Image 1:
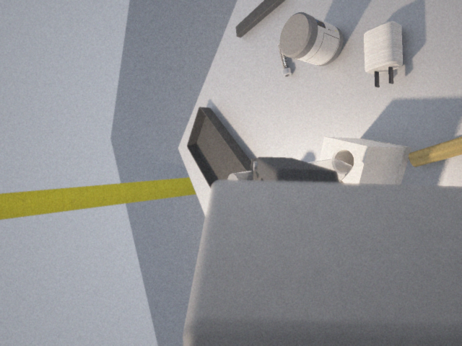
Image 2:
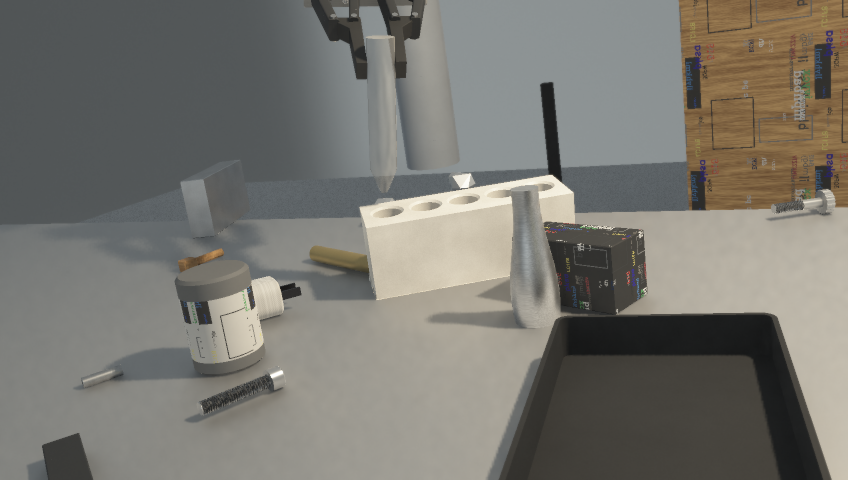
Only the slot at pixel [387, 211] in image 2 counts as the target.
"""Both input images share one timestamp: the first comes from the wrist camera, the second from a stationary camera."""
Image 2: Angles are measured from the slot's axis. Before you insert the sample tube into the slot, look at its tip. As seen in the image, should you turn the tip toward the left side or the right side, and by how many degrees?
The right side, 6 degrees
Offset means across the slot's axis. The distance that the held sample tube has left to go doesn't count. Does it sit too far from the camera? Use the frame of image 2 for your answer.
Yes.
